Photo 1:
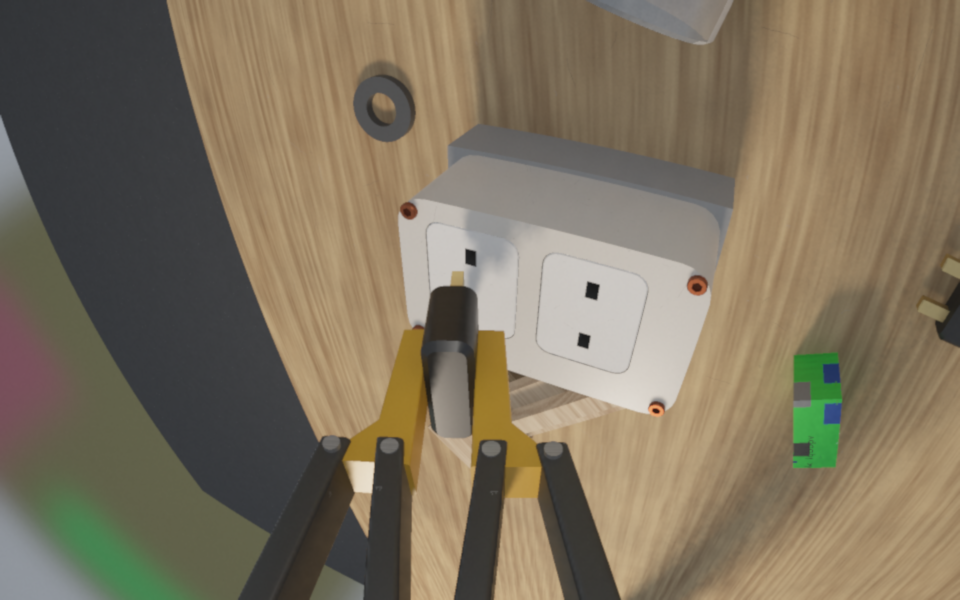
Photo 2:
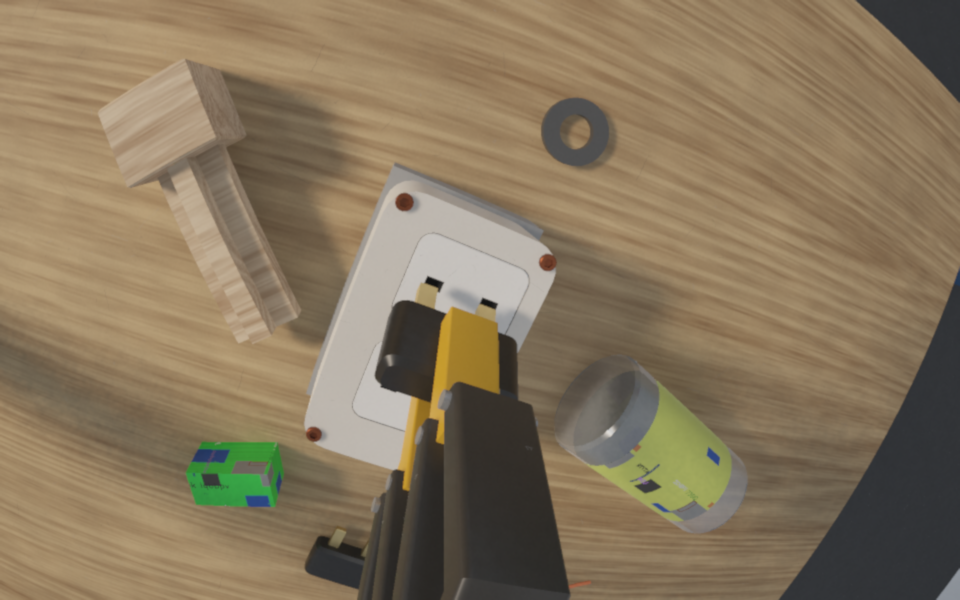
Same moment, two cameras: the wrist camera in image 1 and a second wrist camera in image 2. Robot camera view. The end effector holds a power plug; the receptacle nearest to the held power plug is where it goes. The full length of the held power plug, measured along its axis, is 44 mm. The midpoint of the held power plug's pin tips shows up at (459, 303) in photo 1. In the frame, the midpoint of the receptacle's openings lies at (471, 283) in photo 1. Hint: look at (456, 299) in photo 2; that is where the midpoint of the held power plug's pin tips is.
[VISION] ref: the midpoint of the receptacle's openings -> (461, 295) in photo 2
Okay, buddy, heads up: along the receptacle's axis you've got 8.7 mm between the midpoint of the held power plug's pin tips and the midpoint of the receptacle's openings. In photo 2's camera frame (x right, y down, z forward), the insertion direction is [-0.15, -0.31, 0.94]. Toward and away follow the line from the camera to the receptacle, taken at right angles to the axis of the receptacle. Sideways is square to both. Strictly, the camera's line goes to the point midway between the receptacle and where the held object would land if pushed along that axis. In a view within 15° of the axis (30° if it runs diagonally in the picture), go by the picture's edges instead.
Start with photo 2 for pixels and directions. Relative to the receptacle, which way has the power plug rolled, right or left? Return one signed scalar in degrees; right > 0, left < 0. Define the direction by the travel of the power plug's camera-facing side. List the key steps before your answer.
Across its tip, its midline runs from (418, 285) to (493, 313)
Matched to the receptacle, that would run from (419, 284) to (493, 313)
So it's rolled about 1° left
=> -1
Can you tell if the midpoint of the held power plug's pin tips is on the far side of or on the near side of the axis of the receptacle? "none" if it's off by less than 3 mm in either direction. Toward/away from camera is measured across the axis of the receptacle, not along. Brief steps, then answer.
Photo 2: tip at (456, 299), receptacle at (461, 295)
Photo 1: tip at (459, 303), receptacle at (471, 283)
Let g be the gap along the axis, d the offset away from photo 2's camera, and s the offset to the right in photo 2
s ≈ -2.0 mm
In photo 2 it looks 0.9 mm out along the axis: 0.32 g + 0.95 d + 0.02 s = 0.9
In photo 1 it looks 7.9 mm out along the axis: 0.7 g - 0.69 d - 0.2 s = 7.9
Solving: g = 8.8 mm, d = -2.0 mm
=> none
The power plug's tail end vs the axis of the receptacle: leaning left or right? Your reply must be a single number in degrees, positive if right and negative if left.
-16
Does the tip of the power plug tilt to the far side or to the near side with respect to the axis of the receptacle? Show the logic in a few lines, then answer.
Tip at (456, 299)
10 mm back along its center line: (454, 318)
If it were straight, that would be at (460, 308)
The difference has a component of 8.0 px to the far side
At about 2.82 px/mm, that's 8.0 / 2.82 = 2.8 mm
Its tail end leans asin(2.8 / 10) = 16° that way, so its tip points to the near side
=> Near side
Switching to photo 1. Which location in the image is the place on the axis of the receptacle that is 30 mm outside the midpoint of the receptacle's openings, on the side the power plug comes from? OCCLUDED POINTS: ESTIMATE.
(429, 333)
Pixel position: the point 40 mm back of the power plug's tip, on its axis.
(451, 389)
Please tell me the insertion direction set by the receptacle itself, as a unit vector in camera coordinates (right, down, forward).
[0.43, -0.56, 0.71]
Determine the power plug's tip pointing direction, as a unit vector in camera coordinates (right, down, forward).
[0.03, -0.63, 0.77]
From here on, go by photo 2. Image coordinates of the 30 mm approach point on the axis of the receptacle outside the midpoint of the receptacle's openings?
(472, 323)
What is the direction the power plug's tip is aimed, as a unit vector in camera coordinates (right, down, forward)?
[0.03, -0.63, 0.77]
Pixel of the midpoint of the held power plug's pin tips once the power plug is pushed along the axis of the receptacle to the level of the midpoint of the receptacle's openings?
(454, 292)
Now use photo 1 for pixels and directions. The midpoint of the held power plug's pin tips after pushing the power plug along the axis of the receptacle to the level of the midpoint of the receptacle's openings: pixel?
(470, 289)
